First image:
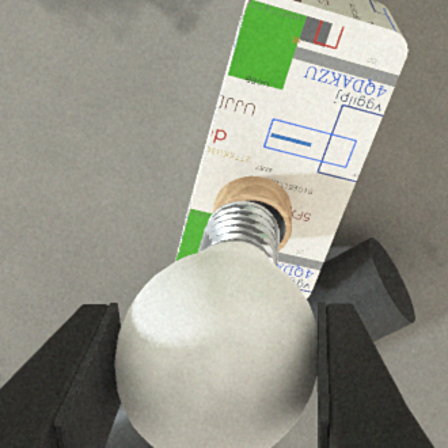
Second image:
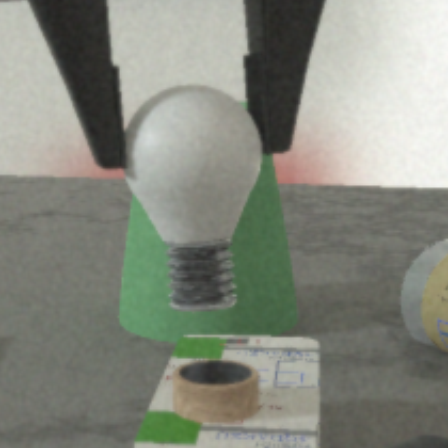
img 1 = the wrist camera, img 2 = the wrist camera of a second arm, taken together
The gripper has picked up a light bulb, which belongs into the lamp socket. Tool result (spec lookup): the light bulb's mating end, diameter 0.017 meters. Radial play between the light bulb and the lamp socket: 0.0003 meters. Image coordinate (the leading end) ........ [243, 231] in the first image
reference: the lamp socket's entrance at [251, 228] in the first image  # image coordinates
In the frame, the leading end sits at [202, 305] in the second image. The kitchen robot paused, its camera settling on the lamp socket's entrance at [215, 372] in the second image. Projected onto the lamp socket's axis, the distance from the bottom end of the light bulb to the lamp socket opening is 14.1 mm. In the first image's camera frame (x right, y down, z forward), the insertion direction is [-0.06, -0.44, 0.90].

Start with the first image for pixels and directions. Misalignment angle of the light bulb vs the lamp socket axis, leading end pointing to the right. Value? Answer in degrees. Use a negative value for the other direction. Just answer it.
3.0

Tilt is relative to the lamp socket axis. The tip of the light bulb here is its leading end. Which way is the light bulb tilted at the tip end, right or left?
Right

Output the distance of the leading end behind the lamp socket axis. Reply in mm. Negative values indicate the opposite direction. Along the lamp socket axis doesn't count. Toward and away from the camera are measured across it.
-9.7

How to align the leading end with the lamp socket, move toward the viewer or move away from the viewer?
Away

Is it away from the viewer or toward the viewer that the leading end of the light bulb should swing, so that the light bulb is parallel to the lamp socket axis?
Toward

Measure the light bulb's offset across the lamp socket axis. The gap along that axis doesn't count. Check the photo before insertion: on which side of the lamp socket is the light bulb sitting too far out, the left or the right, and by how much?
The left, 1.9 mm

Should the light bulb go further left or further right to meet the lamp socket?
right
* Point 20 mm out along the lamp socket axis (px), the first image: [247, 282]
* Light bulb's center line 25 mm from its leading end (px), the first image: [229, 303]
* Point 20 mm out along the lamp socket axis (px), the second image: [214, 292]
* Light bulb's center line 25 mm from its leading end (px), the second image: [195, 204]
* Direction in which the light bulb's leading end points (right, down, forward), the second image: [0.09, 0.99, 0.11]
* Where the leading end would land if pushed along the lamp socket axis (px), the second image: [204, 359]
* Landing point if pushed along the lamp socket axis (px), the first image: [246, 196]
